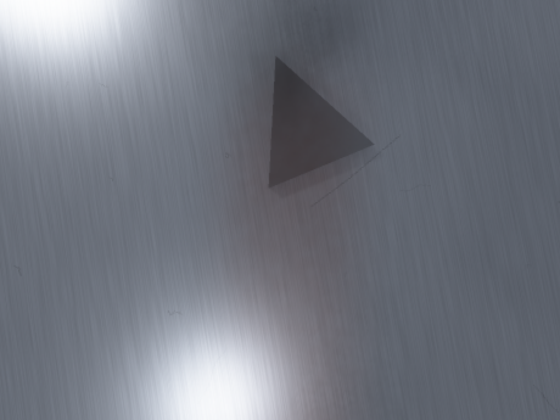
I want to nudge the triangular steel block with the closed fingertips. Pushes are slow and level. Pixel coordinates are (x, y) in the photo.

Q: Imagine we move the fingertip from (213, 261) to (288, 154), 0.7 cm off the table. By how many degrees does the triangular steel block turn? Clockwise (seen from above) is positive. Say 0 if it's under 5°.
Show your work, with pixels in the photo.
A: In the photo, it goes mostly up.
The center of mass is at (305, 130).
The push's line passes through the center of mass.
Pushing up, through the center of mass, slides it with almost no turn.
Answer: 0
